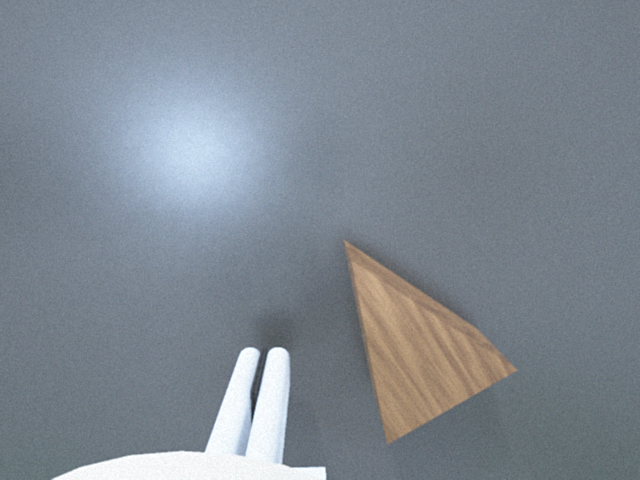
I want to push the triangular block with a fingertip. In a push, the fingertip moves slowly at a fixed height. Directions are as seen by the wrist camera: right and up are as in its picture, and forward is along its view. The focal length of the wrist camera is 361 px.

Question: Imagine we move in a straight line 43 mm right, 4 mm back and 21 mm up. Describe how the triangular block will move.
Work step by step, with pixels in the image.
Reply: The push goes from [265, 369] to [385, 312].
In the image, it goes mostly right.
The center of mass is at [408, 340].
The push's line passes above the center of mass.
Pushing right, above the center of mass, turns it clockwise.
Answer: It slides, and turns clockwise by about 25° (seen from above).
